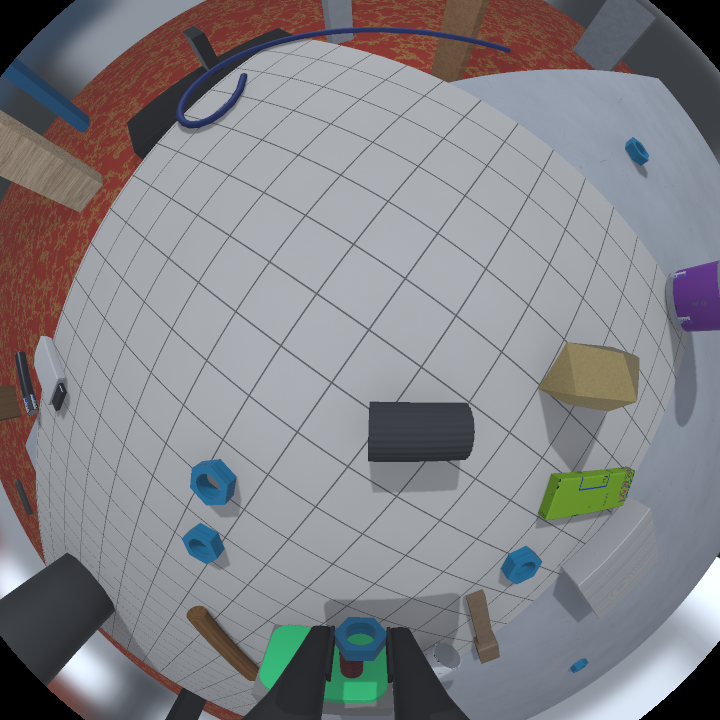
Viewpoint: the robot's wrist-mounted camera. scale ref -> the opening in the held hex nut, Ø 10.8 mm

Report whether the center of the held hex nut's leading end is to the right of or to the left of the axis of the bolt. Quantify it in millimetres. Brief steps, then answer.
Leading end at [360, 644], bolt at [351, 652]
Gap along the axis ≈ 13.7 mm
Pushed straight on, it lands at [359, 659]
Its miss has a component of 8.5 px to the right
Scale that way ≈ 2.58 px/mm
Offset = 8.5 / 2.58 = 3.3 mm
So: 3.3 mm right
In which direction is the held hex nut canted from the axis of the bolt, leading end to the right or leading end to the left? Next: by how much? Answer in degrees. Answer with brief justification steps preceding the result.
Leading end at [360, 644]
10 mm back along its center line: [360, 631]
If it were straight, that would be at [360, 631]
The difference has a component of 0.0 px to the right
At about 2.98 px/mm, that's 0.0 / 2.98 = 0.0 mm
Its rear end leans asin(0.0 / 10) = 0° that way
So: 0°
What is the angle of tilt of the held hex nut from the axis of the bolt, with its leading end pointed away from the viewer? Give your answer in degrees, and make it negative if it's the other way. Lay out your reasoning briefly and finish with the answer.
Leading end at [360, 644]
10 mm back along its center line: [360, 631]
If it were straight, that would be at [360, 631]
The difference has a component of 0.0 px toward the viewer
At about 2.12 px/mm, that's 0.0 / 2.12 = 0.0 mm
Its rear end leans asin(0.0 / 10) = 0° that way
So: 0
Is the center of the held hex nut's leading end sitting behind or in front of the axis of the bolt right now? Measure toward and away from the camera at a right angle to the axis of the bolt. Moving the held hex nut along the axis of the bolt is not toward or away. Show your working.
Leading end at [360, 644], bolt at [351, 652]
Gap along the axis ≈ 13.7 mm
Pushed straight on, it lands at [359, 659]
Its miss has a component of 7.3 px toward the viewer
Scale that way ≈ 1.87 px/mm
Offset = 7.3 / 1.87 = 3.9 mm
So: in front
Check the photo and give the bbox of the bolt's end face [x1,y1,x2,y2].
[339, 643, 363, 661]
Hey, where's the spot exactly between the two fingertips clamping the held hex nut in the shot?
[360, 632]
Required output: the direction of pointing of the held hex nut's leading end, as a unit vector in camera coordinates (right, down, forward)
[-0.02, 1.00, 0.02]
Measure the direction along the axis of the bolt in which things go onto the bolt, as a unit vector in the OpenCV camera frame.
[-0.02, 1.00, 0.02]
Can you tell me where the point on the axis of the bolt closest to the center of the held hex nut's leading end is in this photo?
[351, 636]
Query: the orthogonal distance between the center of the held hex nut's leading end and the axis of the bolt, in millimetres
5.1
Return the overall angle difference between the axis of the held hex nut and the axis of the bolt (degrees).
0
